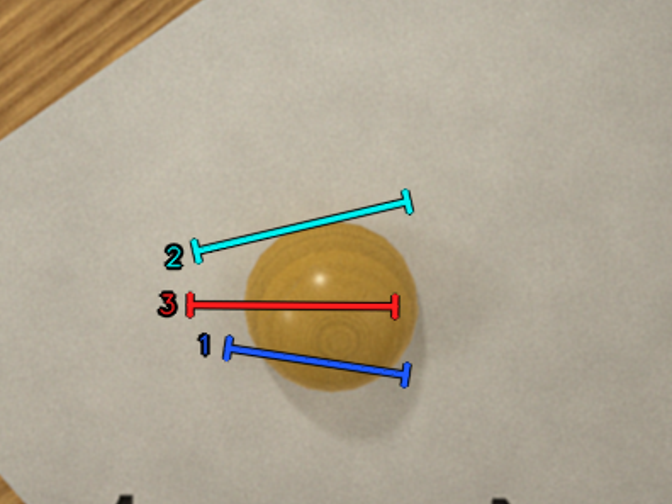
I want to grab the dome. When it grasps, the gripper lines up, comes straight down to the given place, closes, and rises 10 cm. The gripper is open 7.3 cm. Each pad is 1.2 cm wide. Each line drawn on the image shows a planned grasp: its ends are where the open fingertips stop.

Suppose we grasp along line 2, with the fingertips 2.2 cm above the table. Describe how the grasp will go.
The fingers miss it, and close on air.
